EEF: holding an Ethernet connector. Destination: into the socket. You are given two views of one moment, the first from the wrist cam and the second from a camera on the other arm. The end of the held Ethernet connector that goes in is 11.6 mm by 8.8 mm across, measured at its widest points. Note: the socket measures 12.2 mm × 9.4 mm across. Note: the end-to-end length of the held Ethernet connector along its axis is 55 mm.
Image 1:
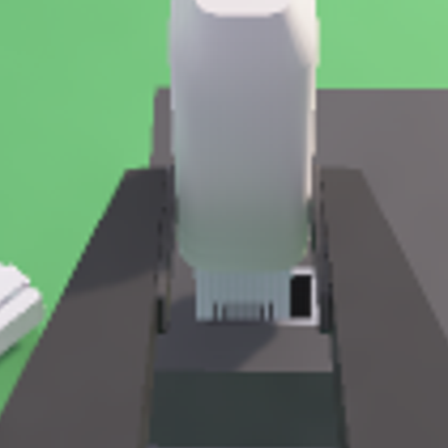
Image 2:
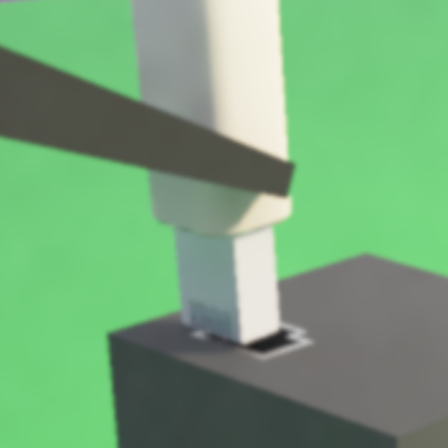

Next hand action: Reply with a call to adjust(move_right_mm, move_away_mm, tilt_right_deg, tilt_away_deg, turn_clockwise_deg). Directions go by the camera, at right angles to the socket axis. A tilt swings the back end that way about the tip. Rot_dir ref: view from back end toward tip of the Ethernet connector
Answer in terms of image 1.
adjust(2.6, 1.3, 0, 2, 1)
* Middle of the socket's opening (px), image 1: (263, 296)
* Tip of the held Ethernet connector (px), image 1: (243, 299)
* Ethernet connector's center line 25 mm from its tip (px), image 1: (243, 172)
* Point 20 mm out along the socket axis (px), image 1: (264, 194)
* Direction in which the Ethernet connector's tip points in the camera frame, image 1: [0.00, 0.62, 0.78]
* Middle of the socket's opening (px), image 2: (251, 338)
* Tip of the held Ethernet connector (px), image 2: (230, 327)
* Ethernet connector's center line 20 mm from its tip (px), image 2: (218, 179)
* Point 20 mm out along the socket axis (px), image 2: (243, 189)
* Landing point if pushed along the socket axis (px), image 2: (231, 336)
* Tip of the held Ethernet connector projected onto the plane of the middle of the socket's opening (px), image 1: (243, 304)
